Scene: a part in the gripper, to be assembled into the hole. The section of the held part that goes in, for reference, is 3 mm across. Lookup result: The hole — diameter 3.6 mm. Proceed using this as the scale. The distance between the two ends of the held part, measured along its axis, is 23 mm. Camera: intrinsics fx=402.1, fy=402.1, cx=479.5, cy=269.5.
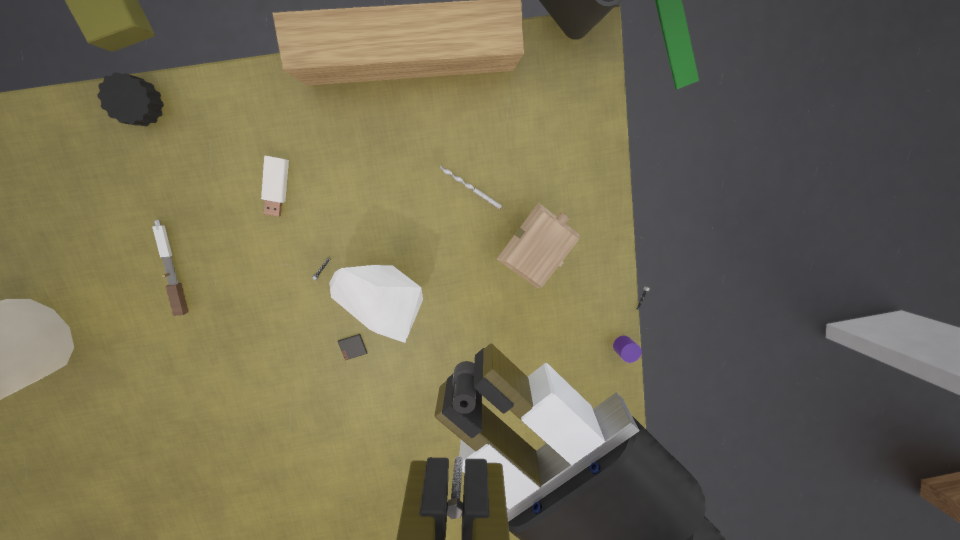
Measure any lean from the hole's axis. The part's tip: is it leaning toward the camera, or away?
away
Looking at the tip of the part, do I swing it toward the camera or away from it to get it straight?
Toward
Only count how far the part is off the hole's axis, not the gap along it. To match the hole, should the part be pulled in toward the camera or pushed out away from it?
Pulled in
